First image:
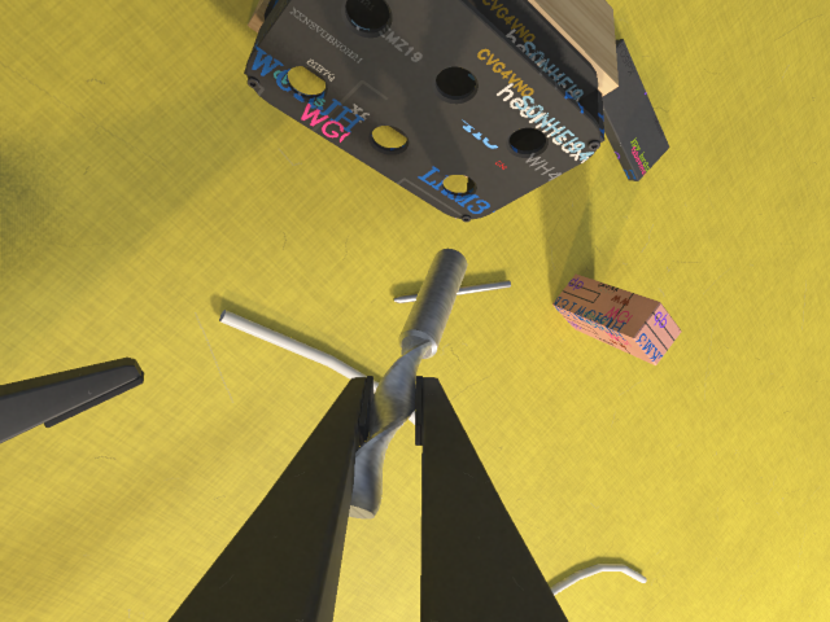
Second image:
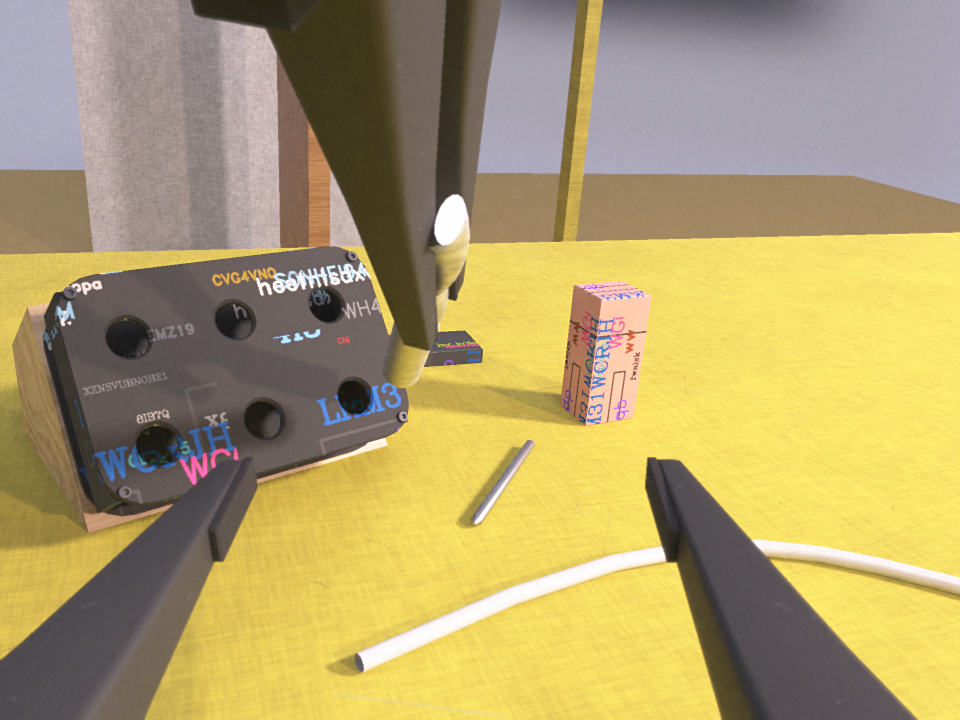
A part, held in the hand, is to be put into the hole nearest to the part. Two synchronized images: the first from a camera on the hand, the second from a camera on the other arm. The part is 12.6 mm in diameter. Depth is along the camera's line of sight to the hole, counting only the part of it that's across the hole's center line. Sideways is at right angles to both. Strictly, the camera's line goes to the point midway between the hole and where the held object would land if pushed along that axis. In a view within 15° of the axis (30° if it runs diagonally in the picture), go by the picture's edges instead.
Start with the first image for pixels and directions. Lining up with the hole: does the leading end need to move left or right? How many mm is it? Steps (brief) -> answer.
Leading end at [451, 260], hole at [458, 187]
Gap along the axis ≈ 34.6 mm
Pushed straight in, it lands at [458, 187]
Its miss has a component of 0.3 px right
Scale that way ≈ 2.51 px/mm
Offset = 0.3 / 2.51 = 0.1 mm
Final answer: left, 0.1 mm
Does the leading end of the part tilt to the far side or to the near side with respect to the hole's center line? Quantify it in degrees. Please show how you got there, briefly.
If it were straight, the part would be seen about 58° from end-on
It's seen about 38° from end-on
Its tail end leans 58 - 38 = 20° to the near side, so its leading end points to the far side
Final answer: far side, 20 deg
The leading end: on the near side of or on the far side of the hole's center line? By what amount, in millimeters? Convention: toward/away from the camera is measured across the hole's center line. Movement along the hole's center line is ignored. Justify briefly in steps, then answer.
The first image: leading end at [451, 260], hole at [458, 187]
The second image: leading end at [401, 370], hole at [355, 396]
Let g be the gap along the axis, d the offset away from the first image's camera, and s the offset to the right in the first image
s ≈ 0.1 mm
In the first image it looks 26.7 mm out along the axis: 0.77 g + 0.64 d = 26.7
In the second image it looks 0.0 mm across the axis (down is positive): 0.89 d - 0.45 s = 0.0
Solving: g = 34.6 mm, d = 0.1 mm
Final answer: far side, 0.1 mm
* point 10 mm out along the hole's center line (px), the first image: [456, 207]
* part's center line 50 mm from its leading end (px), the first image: [413, 354]
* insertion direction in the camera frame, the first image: [0.11, -0.88, 0.45]
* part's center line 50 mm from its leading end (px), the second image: [419, 313]
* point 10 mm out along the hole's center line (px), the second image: [367, 389]
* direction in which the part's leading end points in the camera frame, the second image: [-0.19, 0.32, 0.93]
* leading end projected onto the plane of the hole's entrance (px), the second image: [355, 396]
